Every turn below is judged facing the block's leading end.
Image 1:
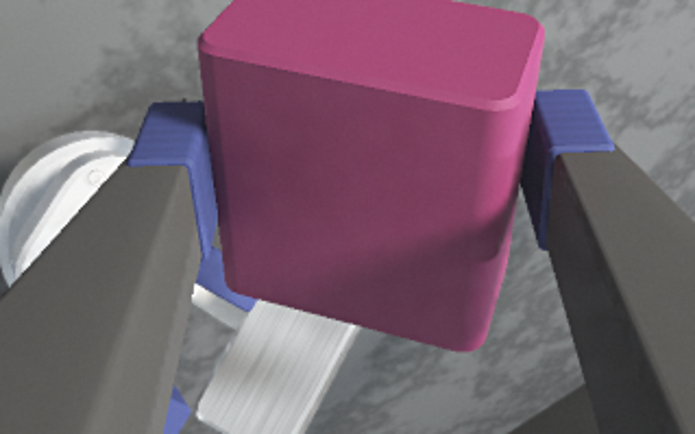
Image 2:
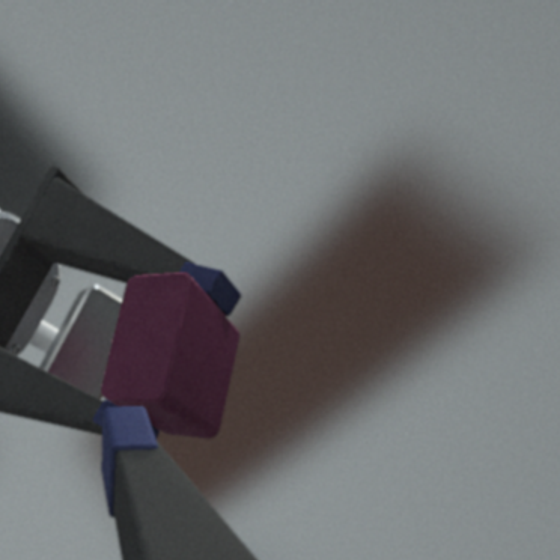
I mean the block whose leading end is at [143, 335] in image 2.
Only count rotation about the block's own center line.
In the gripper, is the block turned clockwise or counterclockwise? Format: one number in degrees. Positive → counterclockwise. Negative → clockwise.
19
